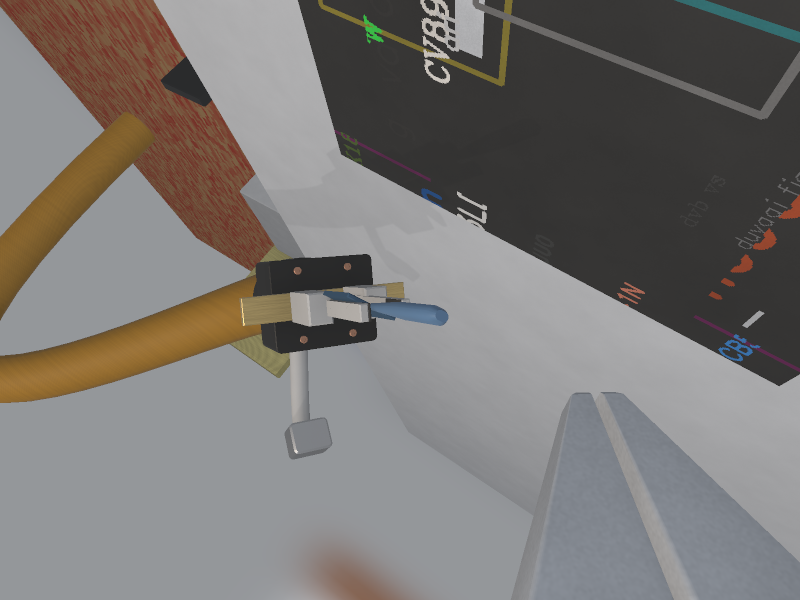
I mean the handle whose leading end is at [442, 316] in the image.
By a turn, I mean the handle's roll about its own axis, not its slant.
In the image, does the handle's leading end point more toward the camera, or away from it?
Toward
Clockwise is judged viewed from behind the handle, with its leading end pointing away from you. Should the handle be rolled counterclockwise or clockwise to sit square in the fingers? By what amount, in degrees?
Clockwise, 30°
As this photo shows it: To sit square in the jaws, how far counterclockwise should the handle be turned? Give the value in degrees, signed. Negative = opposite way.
30
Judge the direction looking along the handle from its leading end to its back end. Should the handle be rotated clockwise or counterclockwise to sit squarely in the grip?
Counterclockwise
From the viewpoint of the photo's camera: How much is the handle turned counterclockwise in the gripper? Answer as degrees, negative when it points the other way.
-30
